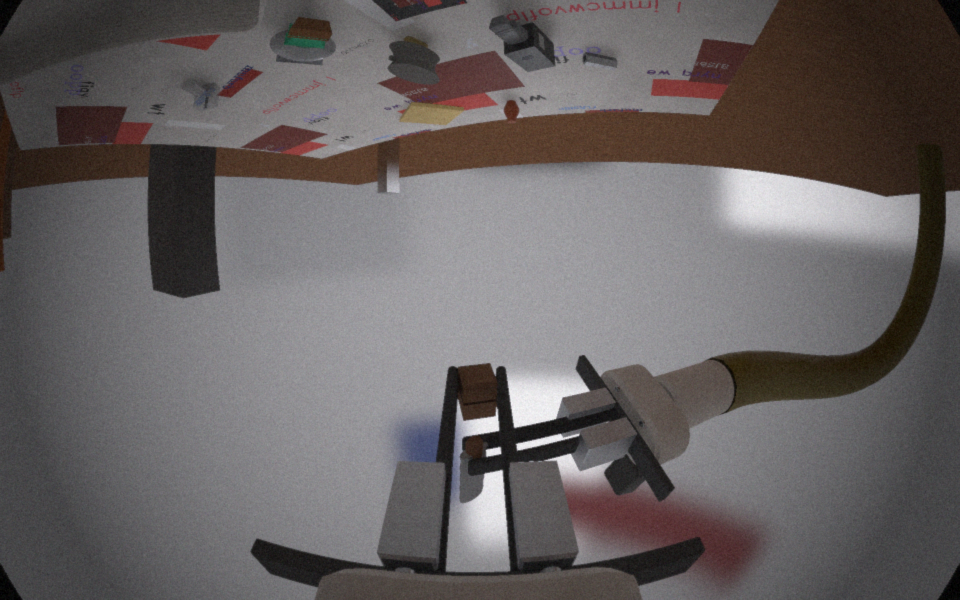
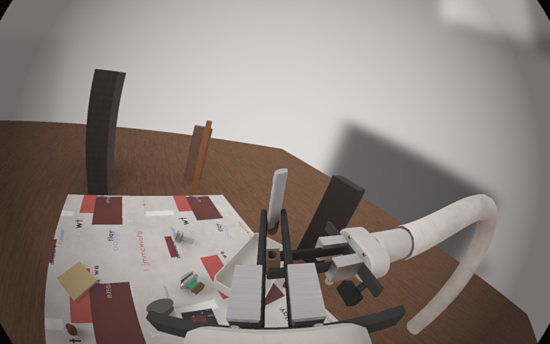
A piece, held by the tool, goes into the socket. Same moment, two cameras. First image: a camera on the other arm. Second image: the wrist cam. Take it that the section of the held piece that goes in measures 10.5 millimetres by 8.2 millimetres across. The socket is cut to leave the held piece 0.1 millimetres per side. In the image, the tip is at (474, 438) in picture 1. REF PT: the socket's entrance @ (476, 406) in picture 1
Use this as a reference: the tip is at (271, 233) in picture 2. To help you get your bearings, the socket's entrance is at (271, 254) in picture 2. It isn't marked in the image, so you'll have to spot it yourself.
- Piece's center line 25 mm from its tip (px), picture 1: (473, 465)
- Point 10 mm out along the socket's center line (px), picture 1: (475, 419)
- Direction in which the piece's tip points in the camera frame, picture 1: [0.05, -0.93, -0.37]
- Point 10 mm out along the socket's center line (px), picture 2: (271, 247)
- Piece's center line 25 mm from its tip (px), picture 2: (275, 209)
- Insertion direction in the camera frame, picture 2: [-0.01, 0.94, 0.35]
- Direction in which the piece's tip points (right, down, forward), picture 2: [-0.14, 0.94, 0.30]
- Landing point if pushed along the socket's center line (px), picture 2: (271, 254)
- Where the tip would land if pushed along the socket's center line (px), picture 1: (476, 406)

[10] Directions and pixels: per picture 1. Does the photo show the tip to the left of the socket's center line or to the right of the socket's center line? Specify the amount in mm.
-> 0.1 mm left

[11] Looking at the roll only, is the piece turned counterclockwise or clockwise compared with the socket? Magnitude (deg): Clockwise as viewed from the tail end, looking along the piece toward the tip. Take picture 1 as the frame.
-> 29 deg clockwise

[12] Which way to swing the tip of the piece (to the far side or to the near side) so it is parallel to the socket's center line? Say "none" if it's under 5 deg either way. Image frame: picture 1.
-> Near side

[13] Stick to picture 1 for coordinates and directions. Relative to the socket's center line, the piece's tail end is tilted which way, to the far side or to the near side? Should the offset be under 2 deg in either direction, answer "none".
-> Near side
